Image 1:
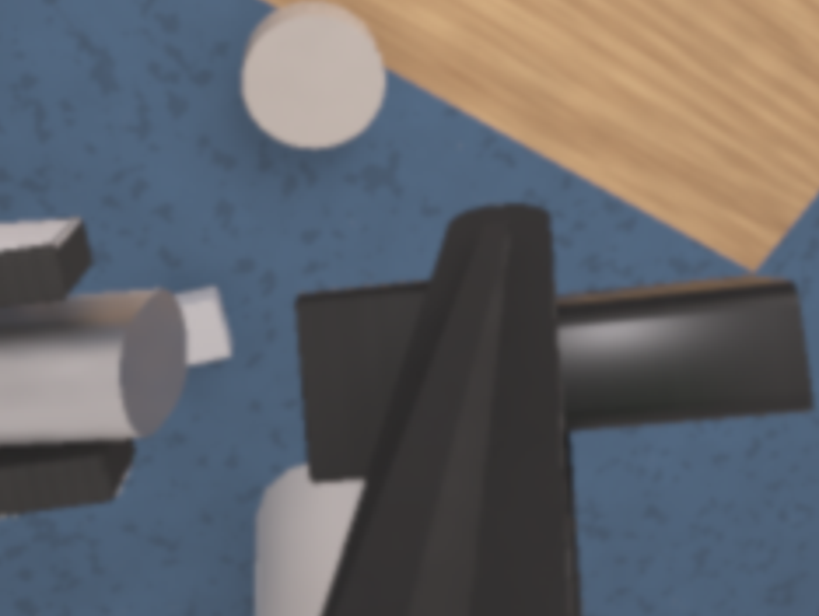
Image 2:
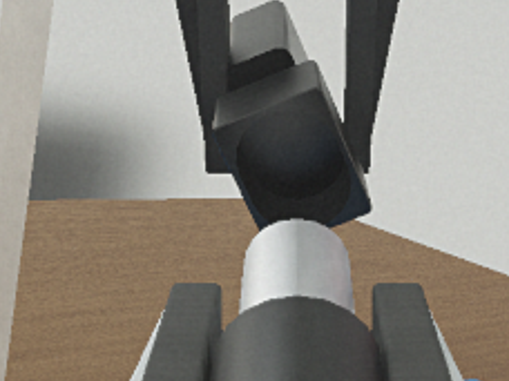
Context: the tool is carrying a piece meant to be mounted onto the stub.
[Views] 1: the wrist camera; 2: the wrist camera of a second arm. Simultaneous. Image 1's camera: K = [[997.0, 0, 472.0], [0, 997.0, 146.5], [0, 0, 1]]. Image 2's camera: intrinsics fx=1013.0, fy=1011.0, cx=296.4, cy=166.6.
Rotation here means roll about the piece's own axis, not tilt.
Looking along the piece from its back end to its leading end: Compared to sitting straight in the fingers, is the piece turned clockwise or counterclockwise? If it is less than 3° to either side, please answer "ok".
Clockwise
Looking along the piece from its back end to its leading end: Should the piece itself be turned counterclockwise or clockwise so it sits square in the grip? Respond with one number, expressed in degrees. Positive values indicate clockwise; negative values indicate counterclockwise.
-23
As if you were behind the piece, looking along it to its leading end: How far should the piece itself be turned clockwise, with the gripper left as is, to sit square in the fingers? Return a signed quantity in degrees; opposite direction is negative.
-23
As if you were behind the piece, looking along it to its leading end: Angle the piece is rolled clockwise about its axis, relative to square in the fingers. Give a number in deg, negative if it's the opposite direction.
23
